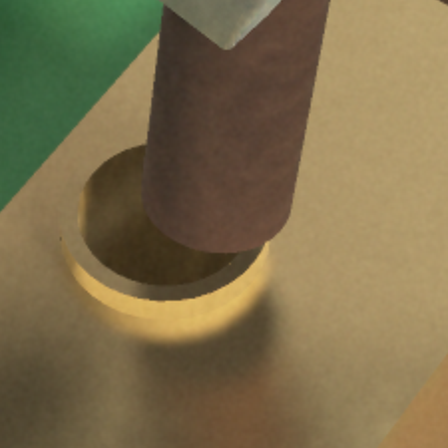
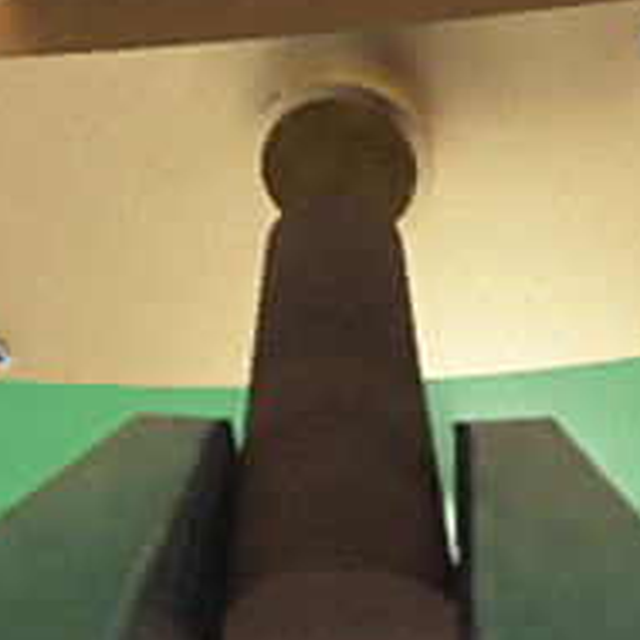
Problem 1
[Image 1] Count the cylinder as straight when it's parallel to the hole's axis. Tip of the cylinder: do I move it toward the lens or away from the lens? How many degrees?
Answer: Away from the lens, 6.9°

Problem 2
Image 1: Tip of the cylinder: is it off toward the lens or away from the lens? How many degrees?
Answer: Toward the lens, 6.9°

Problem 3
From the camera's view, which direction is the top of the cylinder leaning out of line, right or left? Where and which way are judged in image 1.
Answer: Right

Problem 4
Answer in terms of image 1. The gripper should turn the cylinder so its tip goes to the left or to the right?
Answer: So the tip goes to the right.

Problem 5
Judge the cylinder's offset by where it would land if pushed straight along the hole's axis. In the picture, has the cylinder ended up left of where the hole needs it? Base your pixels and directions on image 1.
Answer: No

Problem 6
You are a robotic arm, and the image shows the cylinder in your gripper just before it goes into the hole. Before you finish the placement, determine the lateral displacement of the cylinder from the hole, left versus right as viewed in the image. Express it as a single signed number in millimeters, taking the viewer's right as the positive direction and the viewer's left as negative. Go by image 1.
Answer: +6 mm

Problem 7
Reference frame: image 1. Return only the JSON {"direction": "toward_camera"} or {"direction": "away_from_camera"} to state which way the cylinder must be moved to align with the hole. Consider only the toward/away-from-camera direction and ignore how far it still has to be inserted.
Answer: {"direction": "away_from_camera"}
